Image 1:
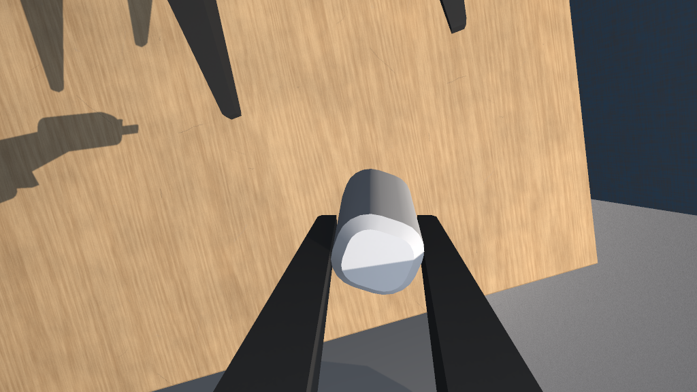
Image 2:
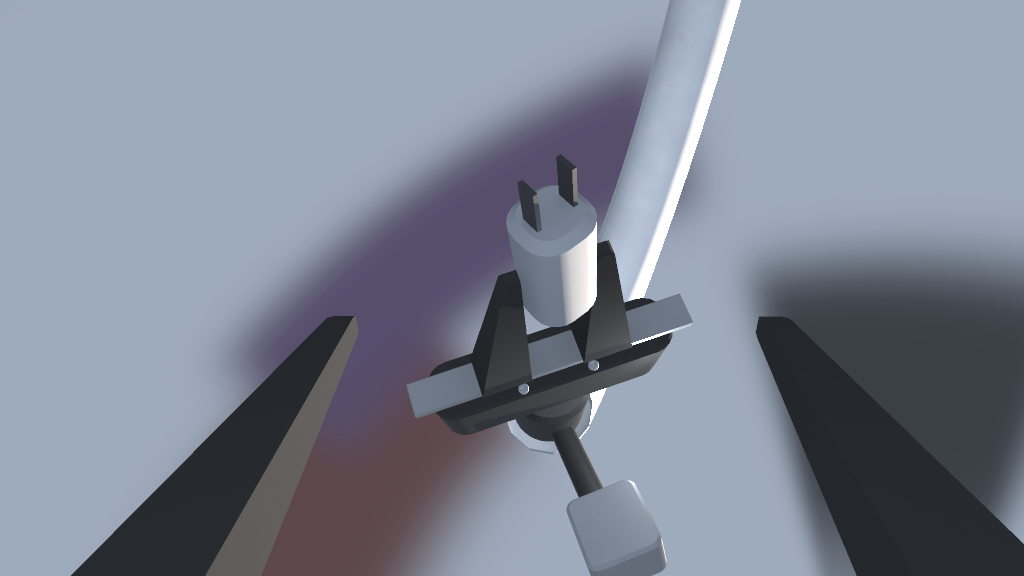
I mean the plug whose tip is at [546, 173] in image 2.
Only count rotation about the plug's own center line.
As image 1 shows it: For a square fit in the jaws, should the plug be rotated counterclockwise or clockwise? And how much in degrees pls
20° counterclockwise
